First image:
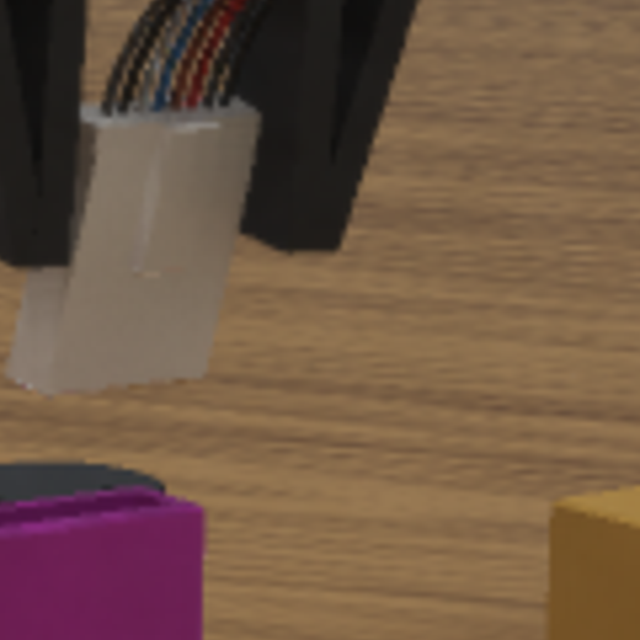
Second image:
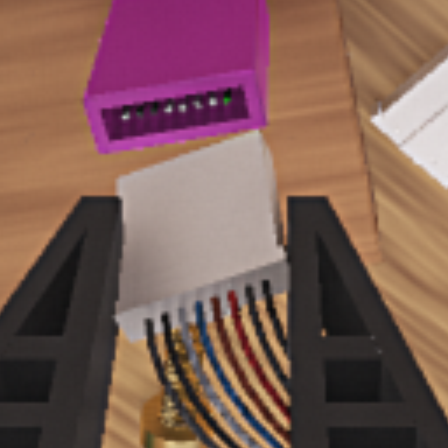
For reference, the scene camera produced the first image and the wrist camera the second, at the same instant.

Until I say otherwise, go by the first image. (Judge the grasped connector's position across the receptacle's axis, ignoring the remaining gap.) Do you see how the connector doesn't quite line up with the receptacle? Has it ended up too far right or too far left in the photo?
It's ended up too far right.
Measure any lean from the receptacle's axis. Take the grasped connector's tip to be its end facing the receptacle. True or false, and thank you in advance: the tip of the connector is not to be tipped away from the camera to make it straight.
True
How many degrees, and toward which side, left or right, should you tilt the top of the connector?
10 degrees, left
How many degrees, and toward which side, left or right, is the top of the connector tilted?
10 degrees, right
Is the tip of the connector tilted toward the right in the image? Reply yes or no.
no
